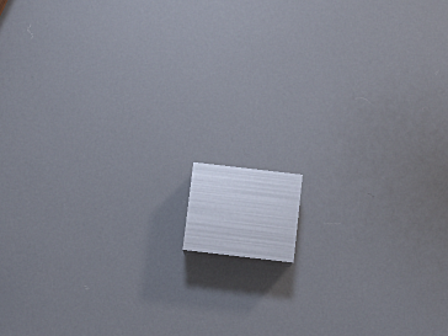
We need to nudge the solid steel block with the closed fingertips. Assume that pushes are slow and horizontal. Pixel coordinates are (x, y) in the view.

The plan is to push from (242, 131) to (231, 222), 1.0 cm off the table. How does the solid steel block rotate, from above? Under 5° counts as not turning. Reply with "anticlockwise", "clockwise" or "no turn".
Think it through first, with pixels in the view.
In the view, it goes mostly down.
The center of mass is at (242, 215).
The push's line passes left of the center of mass.
Pushing down, left of the center of mass, turns it counterclockwise.
Answer: anticlockwise
